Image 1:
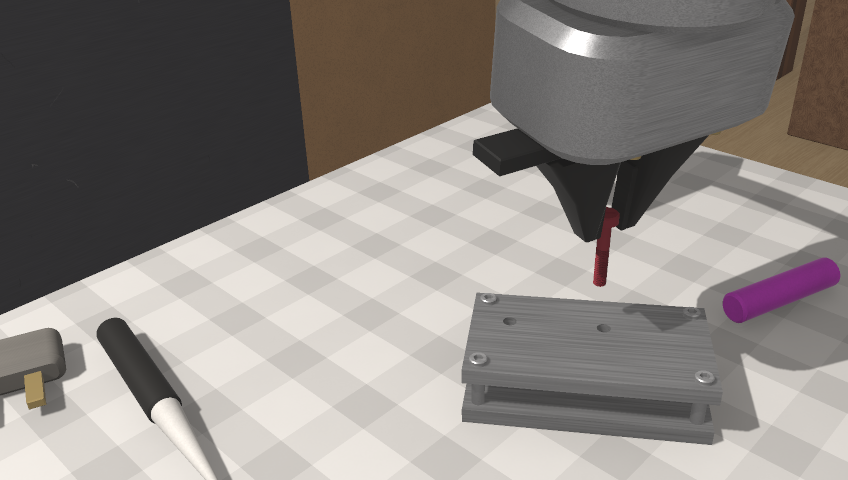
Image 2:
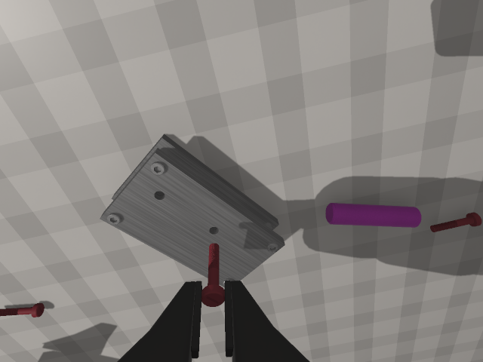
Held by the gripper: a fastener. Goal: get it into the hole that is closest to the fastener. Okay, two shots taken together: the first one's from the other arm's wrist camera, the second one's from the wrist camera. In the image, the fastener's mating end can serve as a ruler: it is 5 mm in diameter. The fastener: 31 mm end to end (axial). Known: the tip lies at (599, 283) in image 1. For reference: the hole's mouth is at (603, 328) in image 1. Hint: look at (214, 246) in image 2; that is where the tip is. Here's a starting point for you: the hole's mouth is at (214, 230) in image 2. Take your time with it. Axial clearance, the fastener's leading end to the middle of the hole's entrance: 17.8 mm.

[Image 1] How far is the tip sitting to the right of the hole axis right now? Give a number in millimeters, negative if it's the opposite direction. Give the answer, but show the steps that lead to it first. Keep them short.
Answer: Tip at (599, 283), hole at (603, 328)
Gap along the axis ≈ 17.8 mm
Pushed straight in, it lands at (595, 321)
Its miss has a component of 8.6 px left
Scale that way ≈ 2.65 px/mm
Offset = 8.6 / 2.65 = 3.2 mm
Answer: -3.2
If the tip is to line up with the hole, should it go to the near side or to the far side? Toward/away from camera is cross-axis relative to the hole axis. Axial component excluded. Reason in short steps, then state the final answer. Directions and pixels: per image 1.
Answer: Image 1: tip at (599, 283), hole at (603, 328)
Image 2: tip at (214, 246), hole at (214, 230)
Let g be the gap along the axis, d the offset away from image 1's camera, and s the offset to the right in image 1
s ≈ -3.2 mm
In image 1 it looks 16.6 mm out along the axis: 0.81 g + 0.59 d = 16.6
In image 2 it looks 7.7 mm out along the axis: 0.64 g - 0.55 d + 0.53 s = 7.7
Solving: g = 17.8 mm, d = 3.7 mm
Answer: Near side
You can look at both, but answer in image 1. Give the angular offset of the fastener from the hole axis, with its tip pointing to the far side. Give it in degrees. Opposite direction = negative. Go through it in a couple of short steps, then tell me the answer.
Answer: If it were straight, the fastener would be seen about 57° from end-on
It's seen about 57° from end-on
Its back end leans 57 - 57 = 0°
Answer: 0
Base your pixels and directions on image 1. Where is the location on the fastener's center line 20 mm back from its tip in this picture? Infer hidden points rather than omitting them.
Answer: (603, 237)
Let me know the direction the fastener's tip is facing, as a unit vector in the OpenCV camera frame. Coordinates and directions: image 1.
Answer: [0.03, 0.86, 0.51]
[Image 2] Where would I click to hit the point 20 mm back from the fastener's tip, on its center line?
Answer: (213, 279)
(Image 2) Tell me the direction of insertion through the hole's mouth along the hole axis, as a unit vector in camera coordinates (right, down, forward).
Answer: [-0.07, -0.50, 0.86]
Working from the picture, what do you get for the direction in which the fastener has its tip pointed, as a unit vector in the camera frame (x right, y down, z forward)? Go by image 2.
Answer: [-0.07, -0.50, 0.86]
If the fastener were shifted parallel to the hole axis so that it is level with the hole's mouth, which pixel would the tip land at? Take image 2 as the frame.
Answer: (214, 223)
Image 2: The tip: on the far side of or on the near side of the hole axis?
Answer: Near side
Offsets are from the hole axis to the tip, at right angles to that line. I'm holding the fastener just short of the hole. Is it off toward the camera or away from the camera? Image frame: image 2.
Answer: It's off toward the camera.
